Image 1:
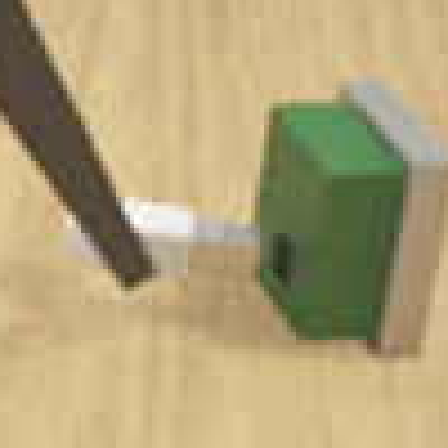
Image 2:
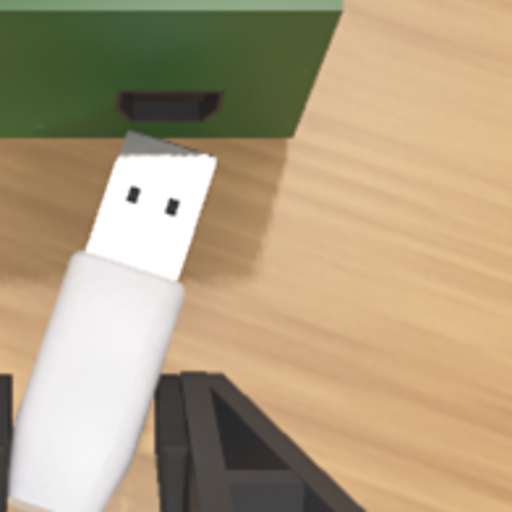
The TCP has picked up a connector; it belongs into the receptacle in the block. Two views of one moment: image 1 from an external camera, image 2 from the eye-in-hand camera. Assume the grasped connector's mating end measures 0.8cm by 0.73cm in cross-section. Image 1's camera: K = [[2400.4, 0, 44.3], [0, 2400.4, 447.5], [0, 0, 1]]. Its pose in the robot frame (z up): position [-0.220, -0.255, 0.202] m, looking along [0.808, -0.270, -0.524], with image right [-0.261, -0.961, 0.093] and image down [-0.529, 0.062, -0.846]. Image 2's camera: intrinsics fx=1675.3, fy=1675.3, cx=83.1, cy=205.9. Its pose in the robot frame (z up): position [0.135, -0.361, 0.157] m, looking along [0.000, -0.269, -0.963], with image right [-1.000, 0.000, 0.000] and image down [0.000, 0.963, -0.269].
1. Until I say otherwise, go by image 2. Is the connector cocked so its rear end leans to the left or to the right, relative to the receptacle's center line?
left
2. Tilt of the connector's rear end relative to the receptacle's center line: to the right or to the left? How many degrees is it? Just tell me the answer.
18.3° left
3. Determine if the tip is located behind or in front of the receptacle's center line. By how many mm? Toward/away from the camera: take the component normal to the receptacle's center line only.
1.5 mm in front
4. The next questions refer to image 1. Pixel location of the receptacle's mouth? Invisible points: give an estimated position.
[283, 261]
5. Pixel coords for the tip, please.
[257, 254]
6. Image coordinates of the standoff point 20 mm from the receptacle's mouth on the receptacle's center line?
[175, 265]
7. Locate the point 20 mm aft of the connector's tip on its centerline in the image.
[144, 240]
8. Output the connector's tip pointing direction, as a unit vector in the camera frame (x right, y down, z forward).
[0.99, 0.12, 0.01]
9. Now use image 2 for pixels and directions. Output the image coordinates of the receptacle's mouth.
[168, 106]
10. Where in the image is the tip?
[170, 155]
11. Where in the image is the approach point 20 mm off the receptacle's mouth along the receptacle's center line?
[171, 322]
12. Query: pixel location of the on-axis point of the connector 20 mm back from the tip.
[100, 364]
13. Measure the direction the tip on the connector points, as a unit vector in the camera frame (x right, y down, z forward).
[0.32, -0.91, 0.27]
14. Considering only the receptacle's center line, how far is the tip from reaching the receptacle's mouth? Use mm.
5.1 mm
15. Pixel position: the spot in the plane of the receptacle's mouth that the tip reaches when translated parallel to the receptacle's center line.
[169, 101]
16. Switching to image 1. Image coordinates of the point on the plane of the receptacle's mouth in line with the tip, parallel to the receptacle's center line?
[284, 253]
